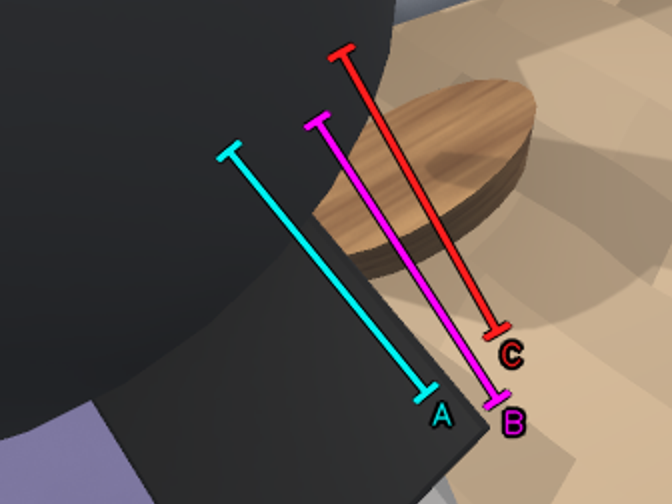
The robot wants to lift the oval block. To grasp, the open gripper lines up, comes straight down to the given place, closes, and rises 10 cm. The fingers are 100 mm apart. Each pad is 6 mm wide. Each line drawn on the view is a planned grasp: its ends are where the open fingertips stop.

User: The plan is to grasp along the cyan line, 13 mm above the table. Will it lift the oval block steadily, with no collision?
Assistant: No
